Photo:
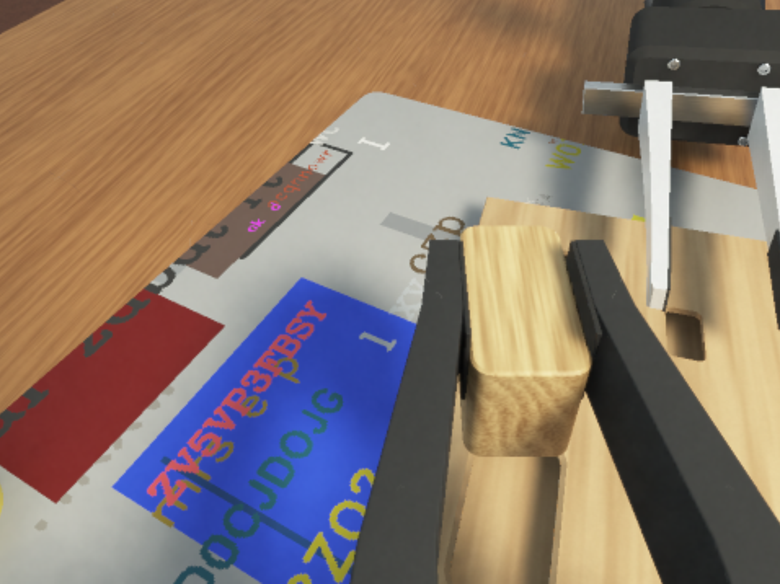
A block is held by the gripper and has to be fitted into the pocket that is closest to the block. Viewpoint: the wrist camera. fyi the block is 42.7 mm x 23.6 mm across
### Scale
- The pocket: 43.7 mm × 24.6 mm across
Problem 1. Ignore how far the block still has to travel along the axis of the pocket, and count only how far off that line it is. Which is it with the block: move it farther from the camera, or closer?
Move it closer to the camera, 13 mm.

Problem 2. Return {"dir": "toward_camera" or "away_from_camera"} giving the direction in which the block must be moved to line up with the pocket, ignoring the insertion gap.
{"dir": "toward_camera"}

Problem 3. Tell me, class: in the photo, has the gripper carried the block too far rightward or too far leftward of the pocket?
It has carried it too far leftward.

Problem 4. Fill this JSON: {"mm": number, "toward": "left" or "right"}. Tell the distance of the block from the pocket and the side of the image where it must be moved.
{"mm": 6, "toward": "right"}

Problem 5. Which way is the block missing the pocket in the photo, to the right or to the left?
It's missing it to the left.

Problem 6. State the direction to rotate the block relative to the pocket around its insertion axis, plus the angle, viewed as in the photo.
clockwise, 15°
